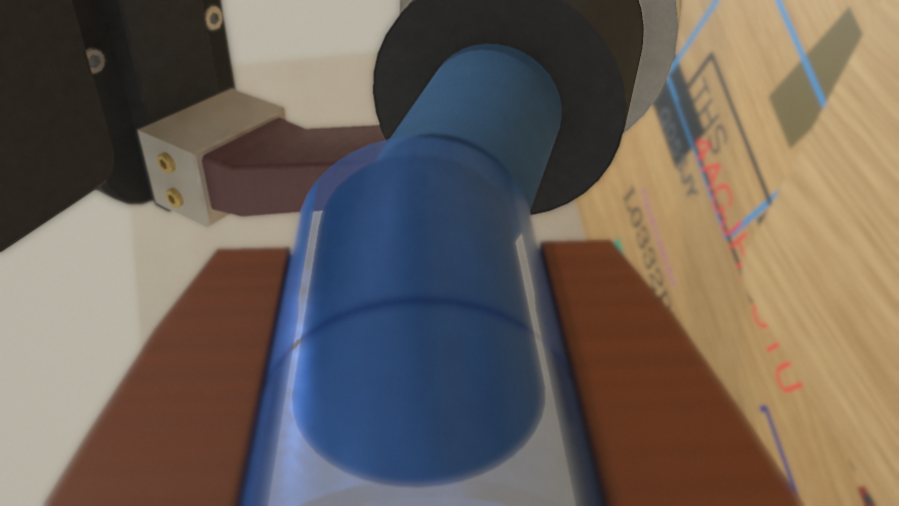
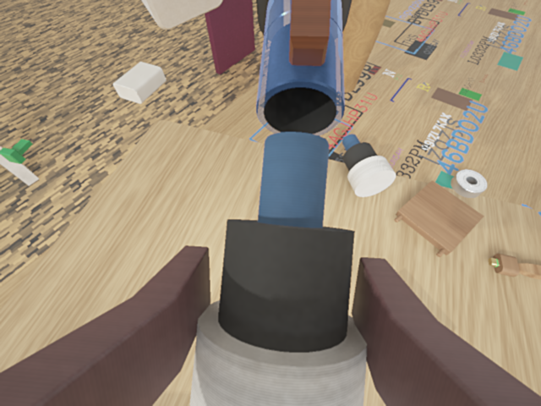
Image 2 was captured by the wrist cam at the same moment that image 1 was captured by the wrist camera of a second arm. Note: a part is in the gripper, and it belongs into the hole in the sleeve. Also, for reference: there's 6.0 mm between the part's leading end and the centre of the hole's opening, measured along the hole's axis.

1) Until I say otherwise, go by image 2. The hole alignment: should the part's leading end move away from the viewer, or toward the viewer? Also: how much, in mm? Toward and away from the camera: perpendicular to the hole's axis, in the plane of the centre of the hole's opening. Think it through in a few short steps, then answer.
Image 2: tip at (296, 141), hole at (299, 114)
Image 1: tip at (445, 203), hole at (415, 239)
Let g be the gap along the axis, d the offset away from image 2's camera, and s the offset to the right in image 2
s ≈ -0.4 mm
In image 2 it looks 6.6 mm out along the axis: 0.78 g + 0.63 d = 6.6
In image 1 it looks 3.1 mm across the axis (right is positive): 1.0 d - 0.04 s = 3.1
Solving: g = 6.0 mm, d = 3.1 mm
So: Toward, 3.1 mm
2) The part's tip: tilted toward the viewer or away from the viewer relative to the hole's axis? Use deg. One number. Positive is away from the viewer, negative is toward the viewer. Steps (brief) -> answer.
If it were straight, the part would be seen about 56° from end-on
It's seen about 75° from end-on
Its rear end leans 75 - 56 = 19° away from the viewer, so its tip points toward the viewer
So: -19
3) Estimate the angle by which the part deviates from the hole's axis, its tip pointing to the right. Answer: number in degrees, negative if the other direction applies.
2
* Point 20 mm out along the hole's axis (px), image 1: (413, 140)
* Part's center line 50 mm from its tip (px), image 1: (538, 23)
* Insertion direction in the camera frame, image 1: [0.05, 0.59, -0.81]
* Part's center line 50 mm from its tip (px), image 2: (280, 338)
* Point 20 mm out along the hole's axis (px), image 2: (296, 186)
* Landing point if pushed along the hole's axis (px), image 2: (297, 122)
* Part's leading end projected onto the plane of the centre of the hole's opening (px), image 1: (448, 236)
